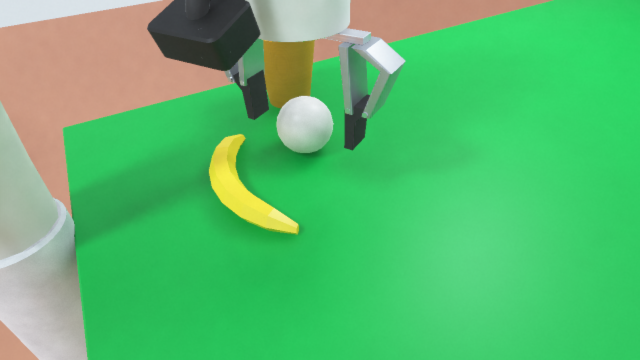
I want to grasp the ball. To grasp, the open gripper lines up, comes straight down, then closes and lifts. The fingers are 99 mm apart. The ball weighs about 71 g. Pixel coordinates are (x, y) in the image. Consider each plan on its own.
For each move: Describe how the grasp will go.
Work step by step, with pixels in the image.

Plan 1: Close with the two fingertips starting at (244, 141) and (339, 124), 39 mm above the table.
Way in: clear.
The fingers overlap it by 18 mm from their tips.
They meet a corner or a slope.
That's too steep for friction to hold.
Answer: It slips out as the fingers close.

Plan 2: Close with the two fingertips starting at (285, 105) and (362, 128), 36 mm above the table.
Way in: clear.
The fingers overlap it by 24 mm from their tips.
Width at the pads: 58 mm
Once gripped, the pads press on it about 15° from head-on.
Weight: about 71 g
Center of mass: (304, 124), 15 mm horizontally from the middle of where it's gripped
The pads can hold that.
Answer: It's held firmly, and lifts cleanly.

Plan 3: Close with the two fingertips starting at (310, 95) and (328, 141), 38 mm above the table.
Way in: clear.
The fingers overlap it by 23 mm from their tips.
Width at the pads: 57 mm
Once gripped, the pads press on it about 15° from head-on.
Weight: about 71 g
Center of mass: (304, 124), 16 mm horizontally from the middle of where it's gripped
The pads can hold that.
Answer: It's held firmly, and lifts cleanly.

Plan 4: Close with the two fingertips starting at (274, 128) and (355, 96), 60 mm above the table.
Way in: clear.
Between the pads: nothing. They close 5 mm short of it.
Answer: The fingers miss it, and close on air.

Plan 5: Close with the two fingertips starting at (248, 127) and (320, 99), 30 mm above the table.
Way in: clear.
The fingers overlap it by 19 mm from their tips.
They only catch its edge, so the first finger pushes it aside.
Answer: A finger catches its edge, and pushes it aside.
